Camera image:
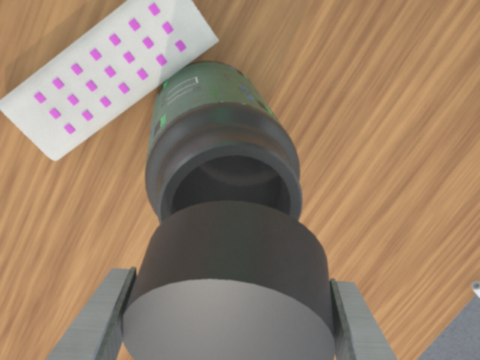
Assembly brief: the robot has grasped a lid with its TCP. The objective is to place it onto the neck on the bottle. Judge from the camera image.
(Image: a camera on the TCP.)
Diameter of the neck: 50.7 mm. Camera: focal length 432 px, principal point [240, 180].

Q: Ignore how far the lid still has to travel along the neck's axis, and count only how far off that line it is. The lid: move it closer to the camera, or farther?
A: Closer
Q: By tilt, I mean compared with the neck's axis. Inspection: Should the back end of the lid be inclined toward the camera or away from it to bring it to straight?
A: The back end should be inclined 10° toward the camera.
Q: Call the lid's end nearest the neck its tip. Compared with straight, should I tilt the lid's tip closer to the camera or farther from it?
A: Farther from the camera.
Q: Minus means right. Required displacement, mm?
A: -3 mm
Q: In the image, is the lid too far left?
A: Yes
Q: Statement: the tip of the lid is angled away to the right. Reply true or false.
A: true
